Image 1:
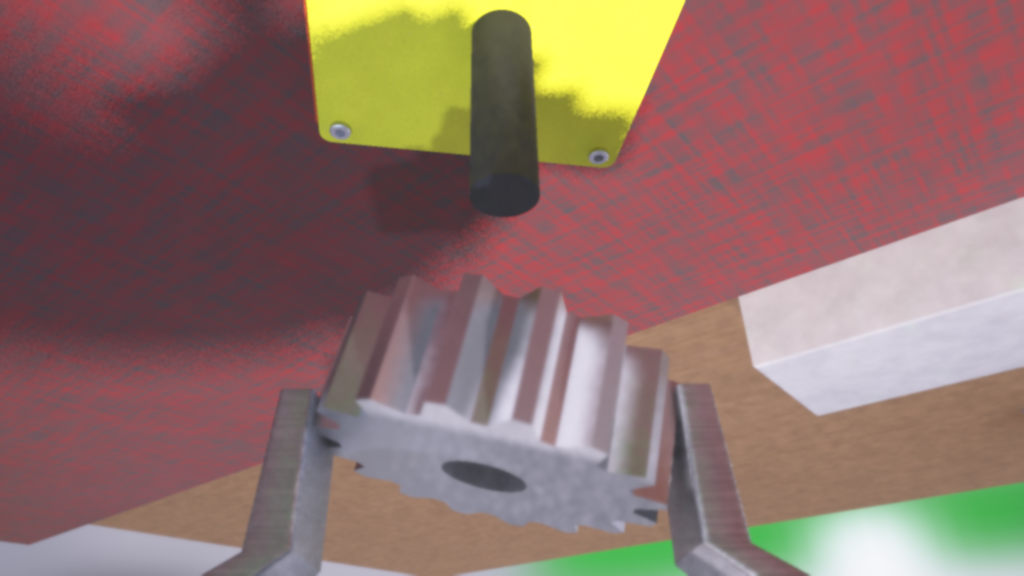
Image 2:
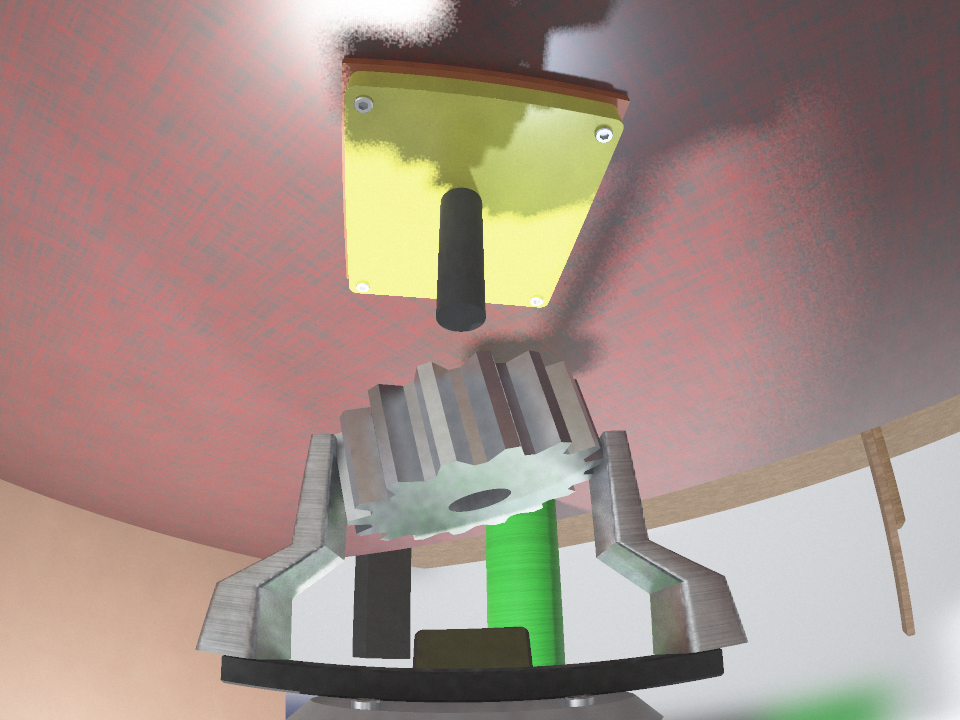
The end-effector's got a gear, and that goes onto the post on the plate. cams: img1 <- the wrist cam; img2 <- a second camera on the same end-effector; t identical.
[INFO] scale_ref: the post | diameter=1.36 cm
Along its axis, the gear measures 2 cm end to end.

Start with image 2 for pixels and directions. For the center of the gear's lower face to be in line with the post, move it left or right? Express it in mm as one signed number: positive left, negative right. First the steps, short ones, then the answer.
Leading end at [458, 420], post at [460, 317]
Gap along the axis ≈ 32.9 mm
Pushed straight on, it lands at [458, 305]
Its miss has a component of 2.8 px left
Scale that way ≈ 3.75 px/mm
Offset = 2.8 / 3.75 = 0.7 mm
Final answer: -0.7
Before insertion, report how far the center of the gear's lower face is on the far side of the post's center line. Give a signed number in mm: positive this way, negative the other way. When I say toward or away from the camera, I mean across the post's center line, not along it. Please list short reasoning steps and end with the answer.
Image 2: leading end at [458, 420], post at [460, 317]
Image 1: leading end at [510, 366], post at [504, 196]
Let g be the gap along the axis, d the offset away from image 2's camera, and s the offset to the right in image 2
s ≈ -0.7 mm
In image 2 it looks 23.6 mm out along the axis: 0.82 g + 0.58 d = 23.6
In image 1 it looks 29.4 mm out along the axis: 0.79 g - 0.62 d - 0.02 s = 29.4
Solving: g = 32.8 mm, d = -5.6 mm
Final answer: -5.6
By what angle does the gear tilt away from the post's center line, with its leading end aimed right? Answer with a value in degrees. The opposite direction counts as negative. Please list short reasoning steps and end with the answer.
Leading end at [458, 420]
10 mm back along its center line: [468, 459]
If it were straight, that would be at [458, 460]
The difference has a component of 10.6 px right
At about 4.48 px/mm, that's 10.6 / 4.48 = 2.4 mm
Its back end leans asin(2.4 / 10) = 14° that way, so its leading end points left
Final answer: -14
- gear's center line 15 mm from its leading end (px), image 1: [490, 448]
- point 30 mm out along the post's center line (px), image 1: [507, 336]
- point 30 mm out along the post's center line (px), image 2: [461, 419]
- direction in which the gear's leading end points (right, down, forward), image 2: [-0.26, -0.83, 0.49]
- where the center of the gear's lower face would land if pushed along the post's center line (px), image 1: [507, 214]
